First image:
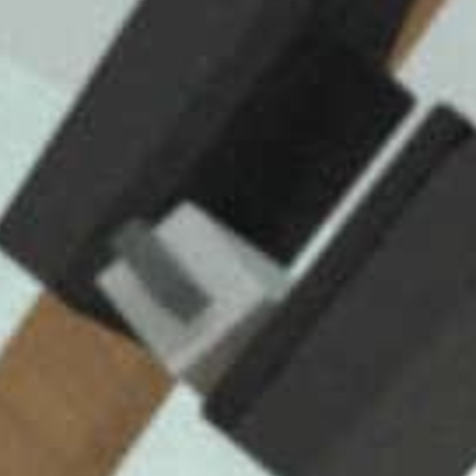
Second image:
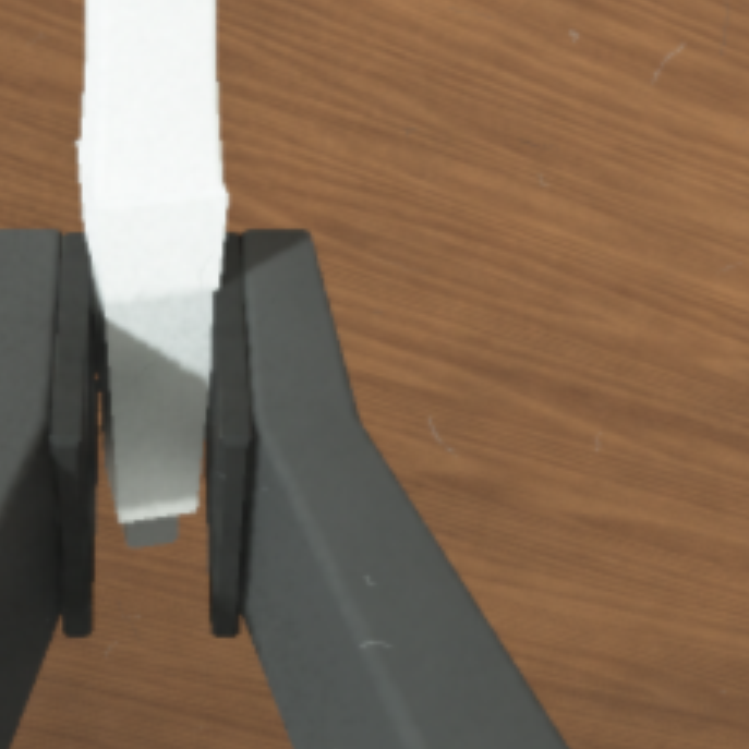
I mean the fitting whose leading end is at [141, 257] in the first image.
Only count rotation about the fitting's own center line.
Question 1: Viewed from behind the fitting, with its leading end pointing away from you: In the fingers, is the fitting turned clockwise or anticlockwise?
Anticlockwise

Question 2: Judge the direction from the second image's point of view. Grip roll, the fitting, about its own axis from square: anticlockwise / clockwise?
Anticlockwise
